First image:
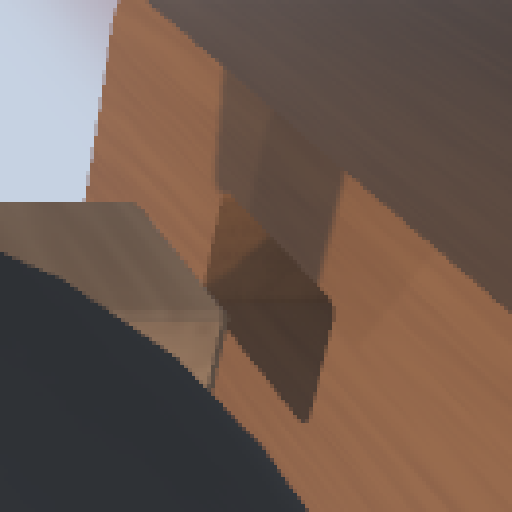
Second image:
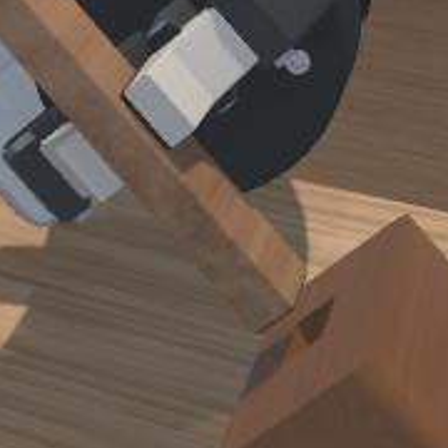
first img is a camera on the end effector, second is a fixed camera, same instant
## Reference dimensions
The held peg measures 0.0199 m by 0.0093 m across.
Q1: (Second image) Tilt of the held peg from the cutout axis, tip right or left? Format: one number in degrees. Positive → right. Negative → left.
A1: 0
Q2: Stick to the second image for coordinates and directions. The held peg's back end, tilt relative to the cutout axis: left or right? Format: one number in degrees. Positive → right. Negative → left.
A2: 0
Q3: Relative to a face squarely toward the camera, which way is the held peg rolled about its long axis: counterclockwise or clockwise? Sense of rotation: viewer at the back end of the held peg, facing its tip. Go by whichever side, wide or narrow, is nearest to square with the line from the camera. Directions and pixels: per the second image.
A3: Clockwise
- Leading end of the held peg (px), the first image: (175, 304)
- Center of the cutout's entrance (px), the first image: (262, 301)
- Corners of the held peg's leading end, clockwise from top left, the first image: (144, 212), (229, 316), (210, 406), (130, 293)
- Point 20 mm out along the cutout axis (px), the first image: (4, 302)
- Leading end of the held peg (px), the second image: (285, 303)
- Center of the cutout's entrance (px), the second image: (307, 330)
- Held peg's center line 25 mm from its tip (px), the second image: (197, 203)
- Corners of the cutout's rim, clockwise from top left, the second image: (294, 324), (336, 294), (320, 337), (277, 368)
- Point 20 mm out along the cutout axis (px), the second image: (237, 250)
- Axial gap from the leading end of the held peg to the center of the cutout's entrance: 6.7 mm
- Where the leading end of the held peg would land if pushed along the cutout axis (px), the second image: (308, 330)
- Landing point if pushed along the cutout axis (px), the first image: (261, 303)
